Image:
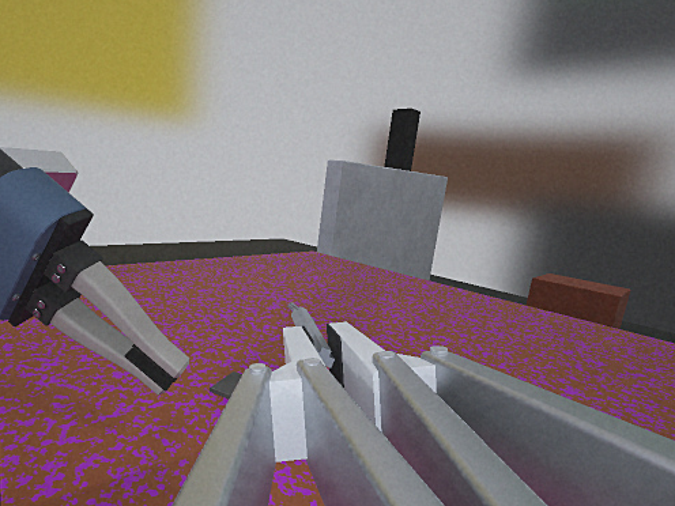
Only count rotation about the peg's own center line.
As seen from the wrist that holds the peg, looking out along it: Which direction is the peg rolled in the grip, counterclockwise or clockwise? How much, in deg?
clockwise, 27°

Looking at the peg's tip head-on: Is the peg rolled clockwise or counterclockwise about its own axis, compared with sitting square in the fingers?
counterclockwise

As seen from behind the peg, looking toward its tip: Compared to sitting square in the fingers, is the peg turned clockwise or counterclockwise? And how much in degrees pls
clockwise, 27°

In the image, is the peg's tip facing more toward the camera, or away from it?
away

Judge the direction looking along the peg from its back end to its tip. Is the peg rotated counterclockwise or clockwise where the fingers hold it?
clockwise
